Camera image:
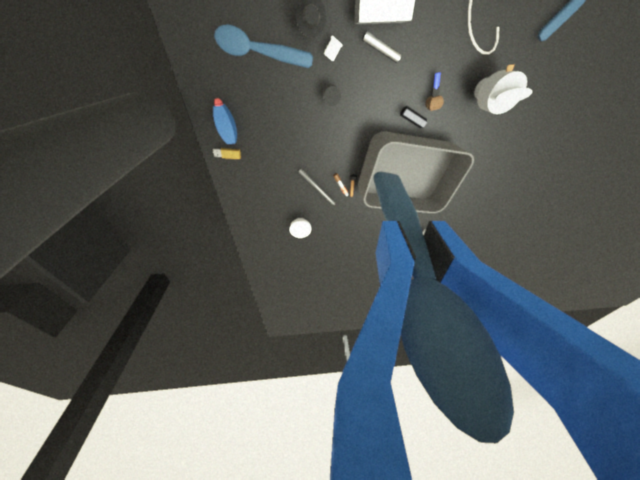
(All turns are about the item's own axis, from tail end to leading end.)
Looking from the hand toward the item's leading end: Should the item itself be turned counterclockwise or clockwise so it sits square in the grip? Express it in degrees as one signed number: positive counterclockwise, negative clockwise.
10

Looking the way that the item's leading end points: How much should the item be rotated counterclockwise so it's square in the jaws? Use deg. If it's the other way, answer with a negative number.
10

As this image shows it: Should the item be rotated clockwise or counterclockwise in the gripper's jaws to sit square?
counterclockwise

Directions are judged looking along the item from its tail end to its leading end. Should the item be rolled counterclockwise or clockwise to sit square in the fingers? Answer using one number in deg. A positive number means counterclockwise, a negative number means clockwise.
10
